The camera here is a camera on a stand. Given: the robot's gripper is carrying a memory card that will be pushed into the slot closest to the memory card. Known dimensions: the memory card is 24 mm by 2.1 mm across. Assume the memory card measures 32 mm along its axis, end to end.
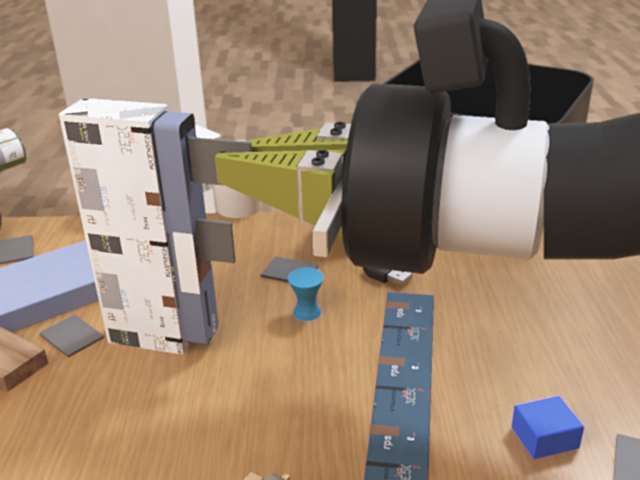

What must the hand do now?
It's lined up and straight, so guide it straight in.
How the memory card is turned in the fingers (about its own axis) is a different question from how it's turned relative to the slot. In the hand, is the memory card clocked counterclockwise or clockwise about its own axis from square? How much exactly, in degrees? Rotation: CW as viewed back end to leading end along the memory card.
0.0°
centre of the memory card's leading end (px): (191, 159)
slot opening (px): (189, 159)
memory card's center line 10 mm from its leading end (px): (210, 161)
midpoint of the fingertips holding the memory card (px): (222, 163)
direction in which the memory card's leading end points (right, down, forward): [-0.97, -0.11, 0.22]
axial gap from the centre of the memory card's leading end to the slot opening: 1.1 mm
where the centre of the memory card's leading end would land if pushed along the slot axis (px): (189, 159)
